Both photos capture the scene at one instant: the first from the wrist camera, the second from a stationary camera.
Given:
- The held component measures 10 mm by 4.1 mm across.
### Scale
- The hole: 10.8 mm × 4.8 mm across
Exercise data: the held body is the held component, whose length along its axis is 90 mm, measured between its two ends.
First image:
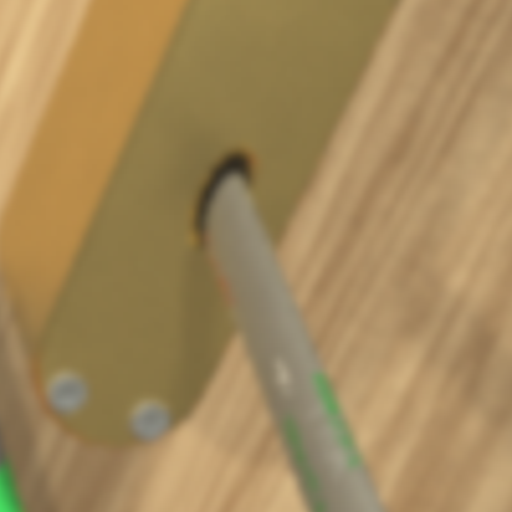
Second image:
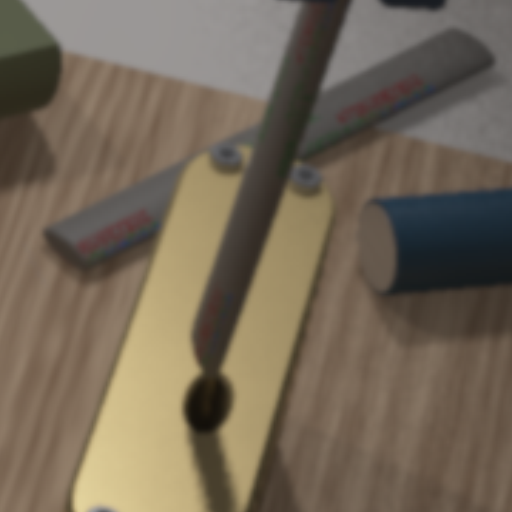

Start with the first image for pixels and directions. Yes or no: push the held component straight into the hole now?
No. Swing the held component's rear end 10° up in the image, pivoting on its tip. Roll it 18° clockwise, as seen from its rear end. Shift the held component 1.5 mm right and 0.7 mm down in the image. Then guide it straight in.

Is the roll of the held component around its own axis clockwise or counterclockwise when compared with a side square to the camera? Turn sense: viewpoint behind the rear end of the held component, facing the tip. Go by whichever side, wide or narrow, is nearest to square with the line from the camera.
clockwise
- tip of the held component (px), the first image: (225, 218)
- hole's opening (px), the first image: (222, 199)
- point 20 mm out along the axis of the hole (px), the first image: (262, 260)
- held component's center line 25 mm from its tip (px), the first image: (276, 342)
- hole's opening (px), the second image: (208, 402)
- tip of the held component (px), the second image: (207, 346)
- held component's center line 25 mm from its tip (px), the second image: (251, 217)
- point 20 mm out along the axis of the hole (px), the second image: (236, 281)
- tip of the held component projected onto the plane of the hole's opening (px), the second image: (195, 397)
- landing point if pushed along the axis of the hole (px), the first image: (210, 193)

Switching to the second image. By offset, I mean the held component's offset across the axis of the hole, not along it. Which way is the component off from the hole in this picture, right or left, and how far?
Left, 1.6 mm

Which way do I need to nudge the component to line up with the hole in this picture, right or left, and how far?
Right, 1.6 mm
